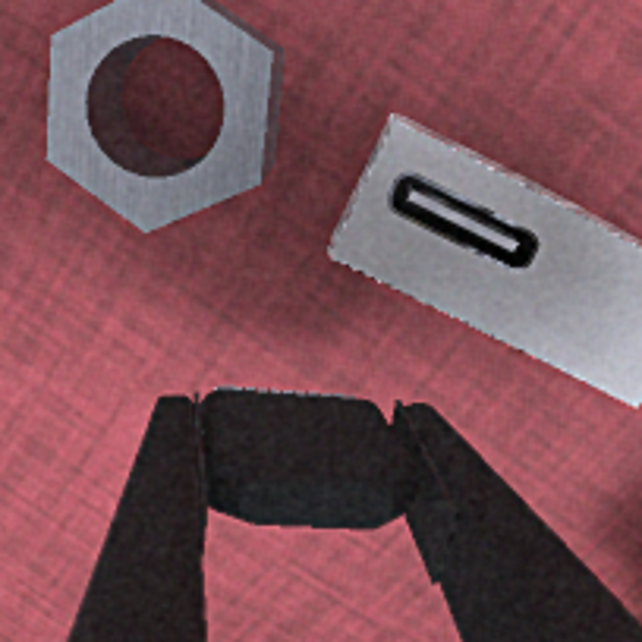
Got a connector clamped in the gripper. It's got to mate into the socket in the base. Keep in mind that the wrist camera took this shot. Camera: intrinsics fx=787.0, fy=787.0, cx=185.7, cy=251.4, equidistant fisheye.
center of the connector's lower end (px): [285, 405]
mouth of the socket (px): [464, 222]
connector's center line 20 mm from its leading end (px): [299, 449]
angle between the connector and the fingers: 9 degrees
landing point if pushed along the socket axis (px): [290, 386]
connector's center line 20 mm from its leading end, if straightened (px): [270, 461]
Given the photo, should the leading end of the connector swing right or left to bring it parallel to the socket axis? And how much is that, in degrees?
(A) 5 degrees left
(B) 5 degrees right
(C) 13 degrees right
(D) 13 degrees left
C
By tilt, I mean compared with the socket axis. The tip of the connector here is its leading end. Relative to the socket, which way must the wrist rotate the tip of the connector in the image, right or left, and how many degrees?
Right, 13 degrees
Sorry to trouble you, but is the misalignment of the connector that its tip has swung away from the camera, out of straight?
Yes
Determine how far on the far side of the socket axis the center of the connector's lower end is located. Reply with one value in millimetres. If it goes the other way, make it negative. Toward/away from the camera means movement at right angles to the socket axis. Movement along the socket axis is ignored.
32
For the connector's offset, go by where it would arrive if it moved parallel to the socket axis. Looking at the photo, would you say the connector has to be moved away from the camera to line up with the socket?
No
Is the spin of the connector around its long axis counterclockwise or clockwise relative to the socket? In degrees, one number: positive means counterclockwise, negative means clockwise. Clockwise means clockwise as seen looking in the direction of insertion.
18
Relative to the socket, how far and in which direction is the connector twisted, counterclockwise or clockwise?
It's twisted 18° counterclockwise.
